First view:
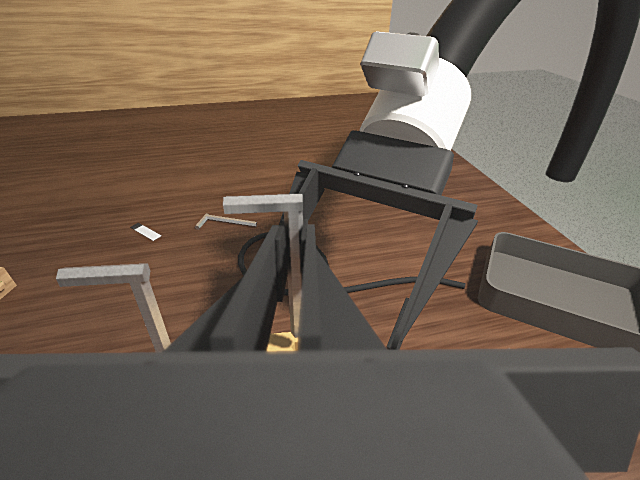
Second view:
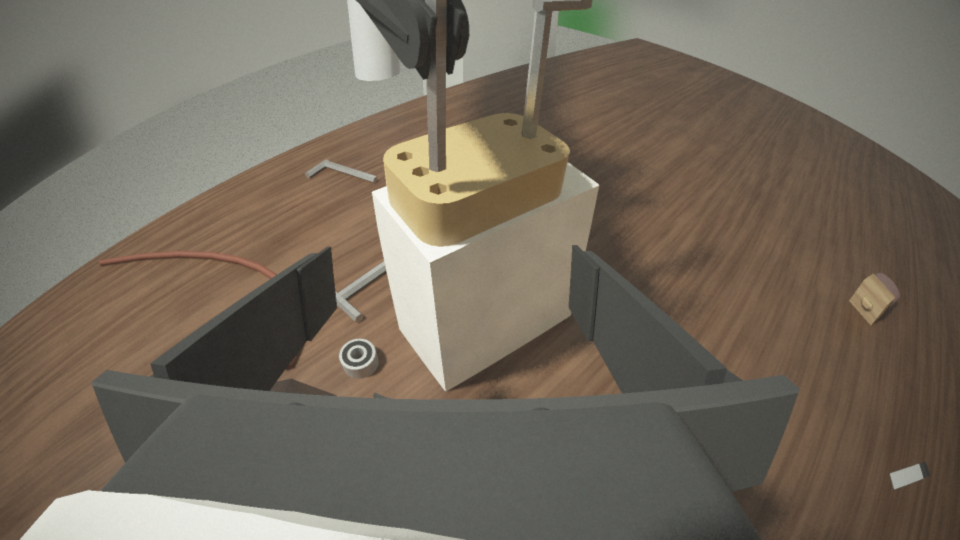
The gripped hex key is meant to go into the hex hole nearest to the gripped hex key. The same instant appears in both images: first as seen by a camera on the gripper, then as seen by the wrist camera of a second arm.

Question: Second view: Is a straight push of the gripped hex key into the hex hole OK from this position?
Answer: Yes. It's lined up and straight, so push it straight in.
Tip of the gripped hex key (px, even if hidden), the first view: [298, 333]
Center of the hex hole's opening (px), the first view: [298, 346]
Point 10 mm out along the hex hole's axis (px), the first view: [298, 333]
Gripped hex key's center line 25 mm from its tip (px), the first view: [296, 295]
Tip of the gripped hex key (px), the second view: [437, 167]
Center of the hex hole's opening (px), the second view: [438, 188]
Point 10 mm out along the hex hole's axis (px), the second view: [437, 167]
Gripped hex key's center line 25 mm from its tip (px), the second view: [436, 107]
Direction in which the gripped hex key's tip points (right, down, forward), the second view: [-0.04, 0.67, 0.74]
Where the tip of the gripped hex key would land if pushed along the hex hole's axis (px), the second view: [438, 188]
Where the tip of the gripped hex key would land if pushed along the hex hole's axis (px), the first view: [298, 346]

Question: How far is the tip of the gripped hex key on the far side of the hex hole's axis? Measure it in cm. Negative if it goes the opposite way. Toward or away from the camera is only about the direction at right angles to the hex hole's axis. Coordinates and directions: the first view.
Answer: 0.01
